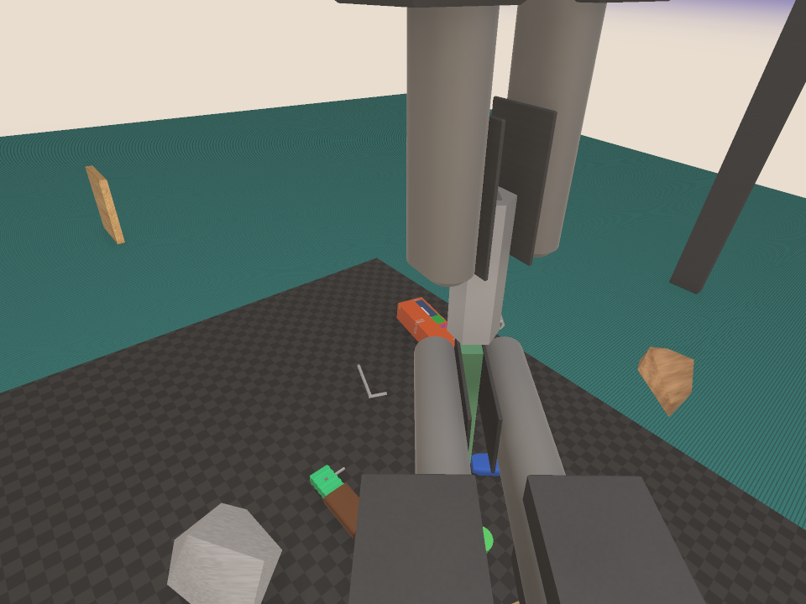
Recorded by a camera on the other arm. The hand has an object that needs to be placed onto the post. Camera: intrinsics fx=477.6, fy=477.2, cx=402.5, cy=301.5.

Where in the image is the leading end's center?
(472, 331)
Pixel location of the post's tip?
(471, 347)
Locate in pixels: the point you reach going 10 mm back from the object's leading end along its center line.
(475, 302)
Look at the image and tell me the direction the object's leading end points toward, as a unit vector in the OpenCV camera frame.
[0.00, 0.83, 0.55]
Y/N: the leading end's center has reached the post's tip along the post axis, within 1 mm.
no
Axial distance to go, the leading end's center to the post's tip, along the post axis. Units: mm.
5.8 mm
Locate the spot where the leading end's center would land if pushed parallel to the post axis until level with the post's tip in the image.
(471, 347)
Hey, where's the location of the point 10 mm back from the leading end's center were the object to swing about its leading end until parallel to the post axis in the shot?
(475, 302)
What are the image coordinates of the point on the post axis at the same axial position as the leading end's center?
(472, 331)
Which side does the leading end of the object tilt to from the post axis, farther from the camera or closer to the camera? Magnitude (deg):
0°
